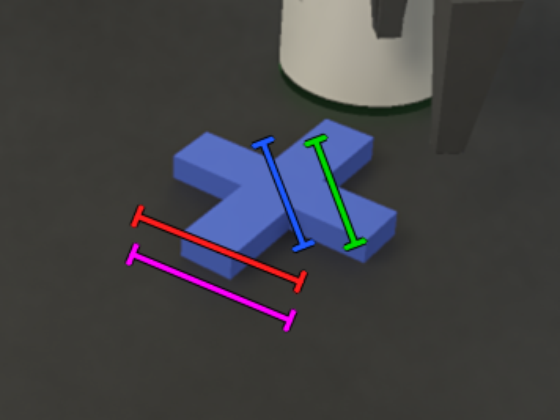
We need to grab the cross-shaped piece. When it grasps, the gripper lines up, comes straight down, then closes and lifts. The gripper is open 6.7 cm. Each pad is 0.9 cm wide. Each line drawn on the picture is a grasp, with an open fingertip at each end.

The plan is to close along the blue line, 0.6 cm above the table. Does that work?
Yes
